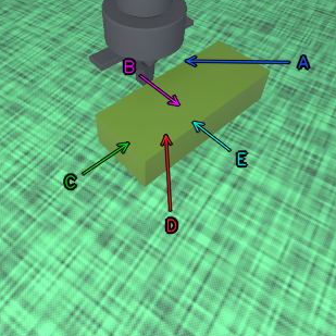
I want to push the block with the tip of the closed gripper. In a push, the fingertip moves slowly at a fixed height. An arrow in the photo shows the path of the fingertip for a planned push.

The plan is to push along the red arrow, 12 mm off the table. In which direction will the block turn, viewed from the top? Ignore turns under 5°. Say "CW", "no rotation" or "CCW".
CW
